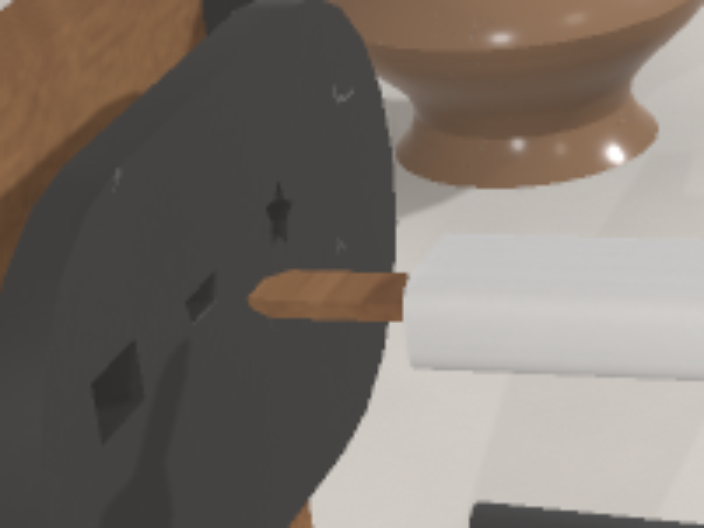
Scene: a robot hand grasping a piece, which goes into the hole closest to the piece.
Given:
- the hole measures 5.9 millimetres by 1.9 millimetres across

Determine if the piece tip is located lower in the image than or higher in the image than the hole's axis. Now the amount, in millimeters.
0.4 mm higher

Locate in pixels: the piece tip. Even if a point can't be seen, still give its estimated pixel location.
(257, 294)

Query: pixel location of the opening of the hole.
(203, 298)

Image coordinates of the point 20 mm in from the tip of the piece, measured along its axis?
(532, 304)

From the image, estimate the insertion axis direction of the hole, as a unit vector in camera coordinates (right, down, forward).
[-0.95, -0.05, 0.31]

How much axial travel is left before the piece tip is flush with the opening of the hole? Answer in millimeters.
4.7 mm

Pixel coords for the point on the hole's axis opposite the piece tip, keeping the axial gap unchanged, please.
(265, 300)

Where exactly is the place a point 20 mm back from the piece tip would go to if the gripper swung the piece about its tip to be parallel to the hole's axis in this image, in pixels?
(532, 304)

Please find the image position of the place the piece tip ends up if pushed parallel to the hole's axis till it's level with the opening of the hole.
(195, 292)
